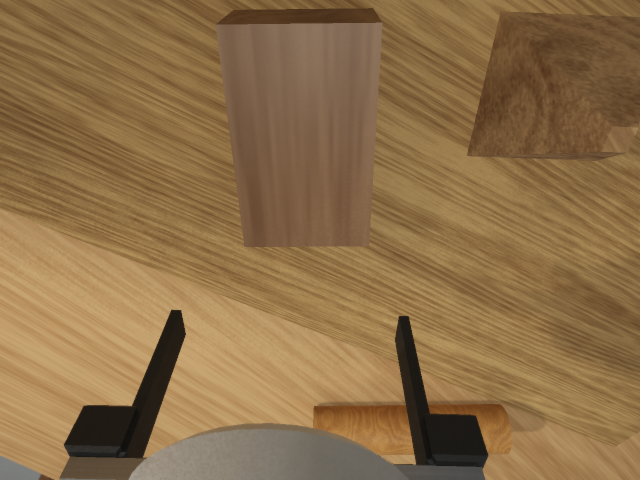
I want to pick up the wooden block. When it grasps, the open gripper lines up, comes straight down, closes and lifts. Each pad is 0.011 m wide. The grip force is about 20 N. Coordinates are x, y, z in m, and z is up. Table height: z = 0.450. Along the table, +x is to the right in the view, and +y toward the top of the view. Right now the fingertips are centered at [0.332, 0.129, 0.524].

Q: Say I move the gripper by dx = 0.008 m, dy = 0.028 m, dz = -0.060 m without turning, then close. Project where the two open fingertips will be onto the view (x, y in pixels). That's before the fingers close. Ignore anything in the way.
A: [231, 165] and [404, 170]

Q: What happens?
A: It's held firmly, and lifts cleanly.
